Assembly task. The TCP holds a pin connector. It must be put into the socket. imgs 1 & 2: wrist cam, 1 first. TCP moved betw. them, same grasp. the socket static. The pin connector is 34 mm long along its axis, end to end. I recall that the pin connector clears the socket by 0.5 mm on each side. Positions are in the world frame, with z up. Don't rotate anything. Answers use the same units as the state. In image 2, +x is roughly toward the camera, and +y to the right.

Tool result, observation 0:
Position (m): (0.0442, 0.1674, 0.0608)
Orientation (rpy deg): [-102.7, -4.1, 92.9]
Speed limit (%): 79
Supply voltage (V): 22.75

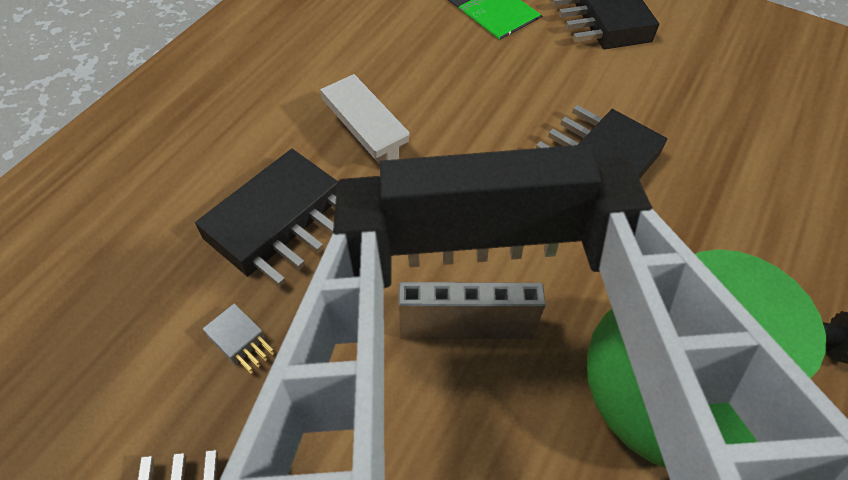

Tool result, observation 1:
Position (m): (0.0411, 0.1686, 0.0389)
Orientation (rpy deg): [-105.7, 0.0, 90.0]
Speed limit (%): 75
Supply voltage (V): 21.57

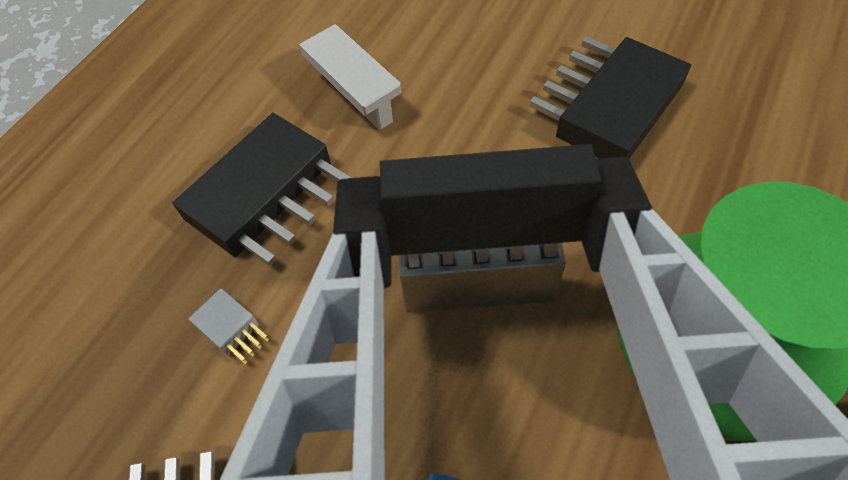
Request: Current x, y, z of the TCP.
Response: (0.0411, 0.1686, 0.0389)
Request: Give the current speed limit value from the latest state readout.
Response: 75%
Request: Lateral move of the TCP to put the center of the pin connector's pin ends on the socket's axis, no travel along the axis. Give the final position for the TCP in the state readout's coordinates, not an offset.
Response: (0.0407, 0.1686, 0.0389)
